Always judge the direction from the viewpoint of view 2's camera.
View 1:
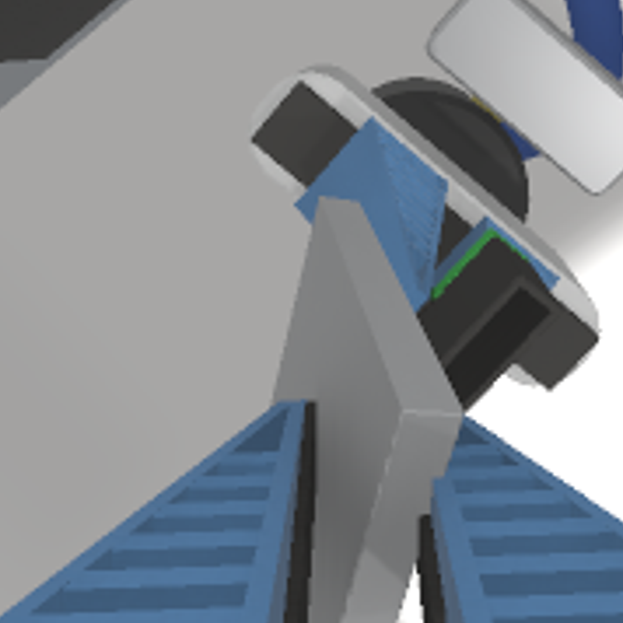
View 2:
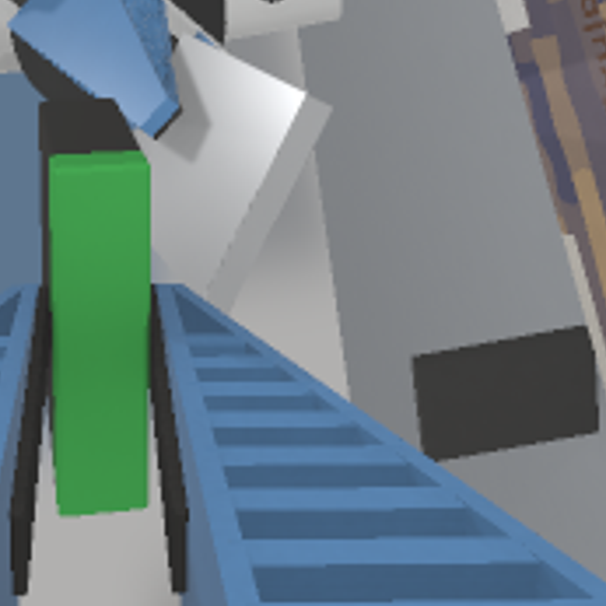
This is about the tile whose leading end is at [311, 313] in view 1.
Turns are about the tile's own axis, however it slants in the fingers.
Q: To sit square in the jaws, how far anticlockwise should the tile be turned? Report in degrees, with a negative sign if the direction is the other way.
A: -15
